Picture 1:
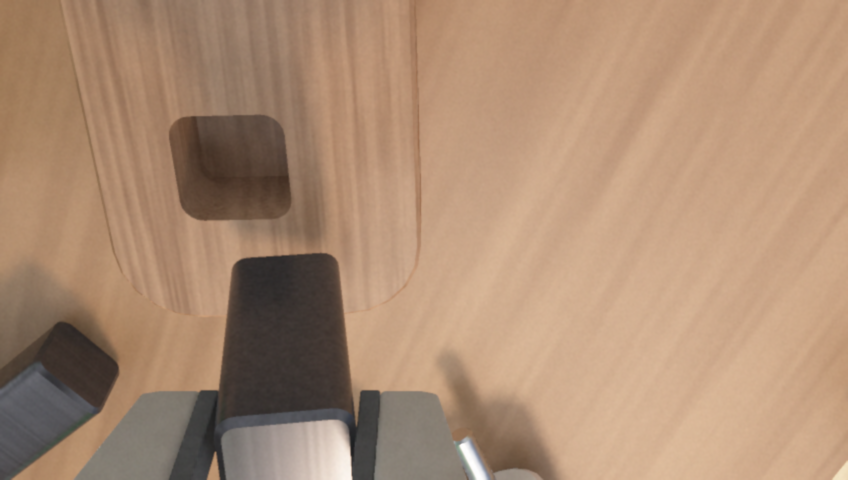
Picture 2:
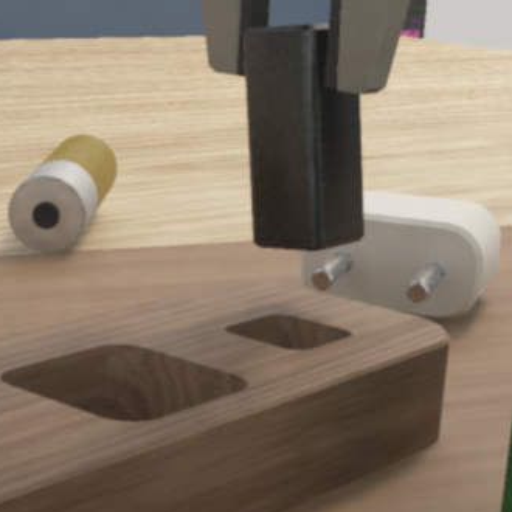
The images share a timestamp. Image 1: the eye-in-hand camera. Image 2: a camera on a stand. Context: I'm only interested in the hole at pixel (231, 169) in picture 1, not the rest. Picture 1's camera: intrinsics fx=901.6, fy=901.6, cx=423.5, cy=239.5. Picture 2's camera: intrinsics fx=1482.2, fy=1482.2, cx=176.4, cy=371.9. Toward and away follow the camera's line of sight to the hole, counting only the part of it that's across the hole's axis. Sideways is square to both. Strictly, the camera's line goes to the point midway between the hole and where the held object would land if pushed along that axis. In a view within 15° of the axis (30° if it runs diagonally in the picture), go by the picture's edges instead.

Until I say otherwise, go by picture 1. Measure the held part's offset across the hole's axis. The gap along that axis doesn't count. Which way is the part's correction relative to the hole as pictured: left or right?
Left
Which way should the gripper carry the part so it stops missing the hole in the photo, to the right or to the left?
It should carry it to the left.
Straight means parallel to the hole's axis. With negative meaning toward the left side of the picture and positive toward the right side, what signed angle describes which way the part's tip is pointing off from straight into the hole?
-7°
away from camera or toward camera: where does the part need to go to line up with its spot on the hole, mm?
toward camera, 10.7 mm
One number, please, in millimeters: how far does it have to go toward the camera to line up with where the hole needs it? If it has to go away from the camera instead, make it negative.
+10.7 mm
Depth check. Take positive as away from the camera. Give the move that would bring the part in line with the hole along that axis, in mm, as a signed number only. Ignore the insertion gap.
-10.7
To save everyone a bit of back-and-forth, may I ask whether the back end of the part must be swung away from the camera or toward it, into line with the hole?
Away
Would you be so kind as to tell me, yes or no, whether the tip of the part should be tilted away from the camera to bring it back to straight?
No
